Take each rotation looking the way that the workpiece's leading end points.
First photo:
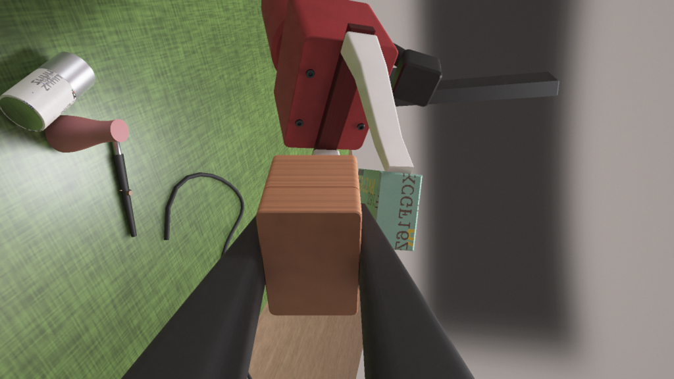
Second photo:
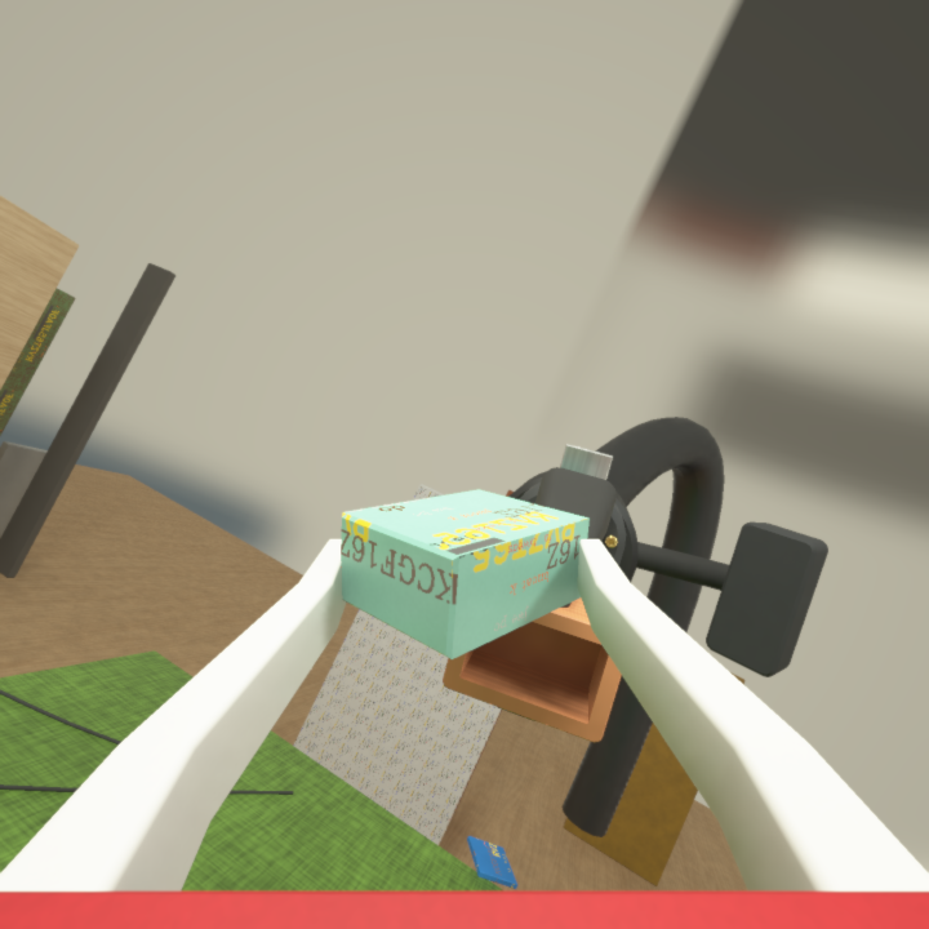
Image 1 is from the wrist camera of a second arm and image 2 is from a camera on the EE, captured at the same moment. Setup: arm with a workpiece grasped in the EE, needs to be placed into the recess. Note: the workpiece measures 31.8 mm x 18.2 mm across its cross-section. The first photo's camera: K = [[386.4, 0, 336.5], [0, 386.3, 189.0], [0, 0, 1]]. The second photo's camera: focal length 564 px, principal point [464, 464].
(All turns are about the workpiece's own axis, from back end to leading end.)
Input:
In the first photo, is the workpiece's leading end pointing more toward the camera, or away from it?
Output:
toward
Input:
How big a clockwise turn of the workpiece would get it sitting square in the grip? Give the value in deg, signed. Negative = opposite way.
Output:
-6
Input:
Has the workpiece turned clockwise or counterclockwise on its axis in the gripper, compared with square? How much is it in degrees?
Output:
clockwise, 6°
